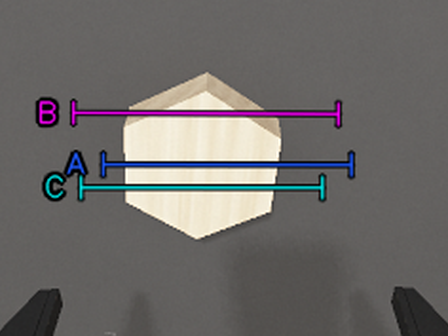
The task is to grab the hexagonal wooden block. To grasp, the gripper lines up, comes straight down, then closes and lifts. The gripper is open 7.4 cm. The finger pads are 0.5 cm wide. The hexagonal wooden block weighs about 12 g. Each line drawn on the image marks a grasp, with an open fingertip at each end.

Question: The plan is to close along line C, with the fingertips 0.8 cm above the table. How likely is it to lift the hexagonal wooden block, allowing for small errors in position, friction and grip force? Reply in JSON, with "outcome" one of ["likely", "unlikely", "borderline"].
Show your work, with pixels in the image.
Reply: Open fingertips: (80, 187) and (322, 187)
Way in: clear.
The fingers overlap it by 0.4 cm from their tips.
Width at the pads: 4.3 cm
Once gripped, the pads press on it about 5° from head-on.
Weight: about 12 g
Center of mass: (201, 160), 0.9 cm horizontally from the middle of where it's gripped
The pads can hold that.
Answer: {"outcome": "likely"}
